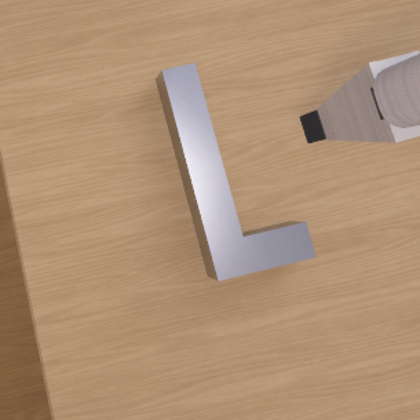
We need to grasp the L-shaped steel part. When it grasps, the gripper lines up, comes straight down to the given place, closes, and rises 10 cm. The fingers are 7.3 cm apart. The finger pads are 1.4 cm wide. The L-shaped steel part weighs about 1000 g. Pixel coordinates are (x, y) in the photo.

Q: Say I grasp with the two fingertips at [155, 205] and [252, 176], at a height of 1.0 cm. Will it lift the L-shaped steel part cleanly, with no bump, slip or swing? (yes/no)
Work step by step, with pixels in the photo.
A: Way in: clear.
The fingers overlap it by 1.8 cm from their tips.
Width at the pads: 2.4 cm
Once gripped, the pads press on it head-on.
Weight: about 1000 g
Center of mass: [217, 187], 0.7 cm horizontally from the middle of where it's gripped
The pads can hold that.
Answer: yes
